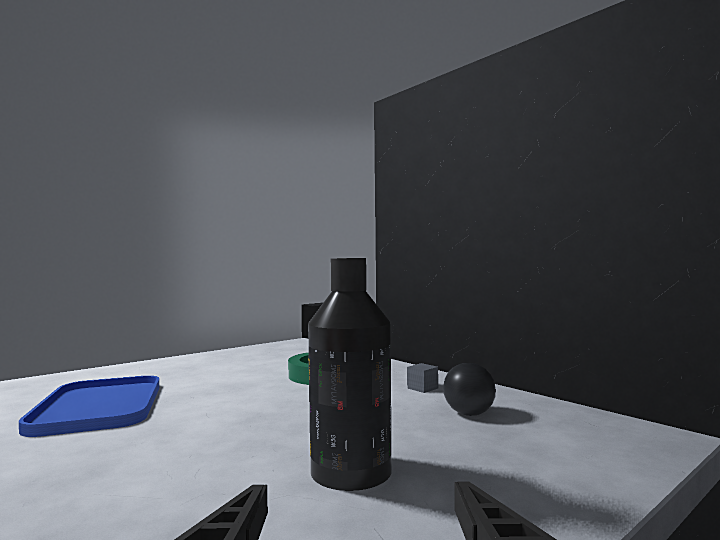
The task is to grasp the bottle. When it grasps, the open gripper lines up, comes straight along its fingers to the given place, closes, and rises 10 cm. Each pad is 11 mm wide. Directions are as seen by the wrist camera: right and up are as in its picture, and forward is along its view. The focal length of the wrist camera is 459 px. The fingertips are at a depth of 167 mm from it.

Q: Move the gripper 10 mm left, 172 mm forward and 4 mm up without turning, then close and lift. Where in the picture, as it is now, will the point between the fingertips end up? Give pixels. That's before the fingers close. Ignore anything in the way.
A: (347, 376)

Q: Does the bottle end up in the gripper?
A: No.

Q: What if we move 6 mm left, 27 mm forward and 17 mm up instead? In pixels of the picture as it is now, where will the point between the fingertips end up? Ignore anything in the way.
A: (345, 426)

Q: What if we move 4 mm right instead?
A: (372, 497)
